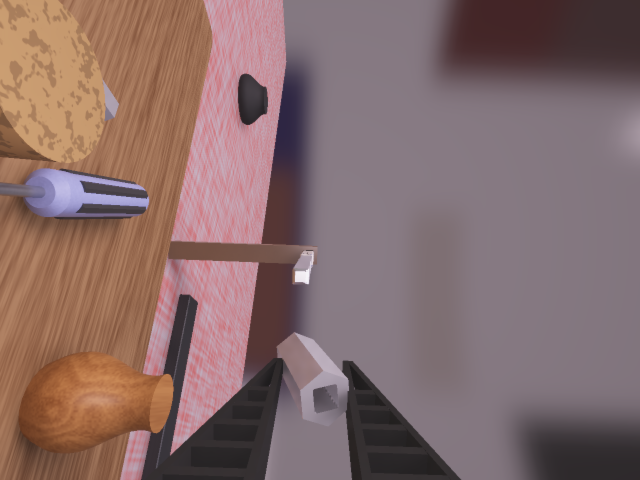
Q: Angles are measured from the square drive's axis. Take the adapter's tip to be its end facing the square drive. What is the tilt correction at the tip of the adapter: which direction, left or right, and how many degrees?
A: Right, 17°
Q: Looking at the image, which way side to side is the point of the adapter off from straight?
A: Left
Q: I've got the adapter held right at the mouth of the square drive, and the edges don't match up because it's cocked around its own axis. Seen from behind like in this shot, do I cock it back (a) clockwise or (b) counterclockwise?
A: a
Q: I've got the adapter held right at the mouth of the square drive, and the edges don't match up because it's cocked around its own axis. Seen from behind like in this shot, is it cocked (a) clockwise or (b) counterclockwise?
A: b
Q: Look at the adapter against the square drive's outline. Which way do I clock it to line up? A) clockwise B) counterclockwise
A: A
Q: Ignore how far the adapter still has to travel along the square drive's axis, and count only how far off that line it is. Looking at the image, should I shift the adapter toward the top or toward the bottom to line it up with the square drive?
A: Shift it toward the top of the image.
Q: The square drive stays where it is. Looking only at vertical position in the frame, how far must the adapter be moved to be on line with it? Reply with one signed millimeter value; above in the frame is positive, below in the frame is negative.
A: +25.6 mm
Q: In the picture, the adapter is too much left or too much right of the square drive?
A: Too much left
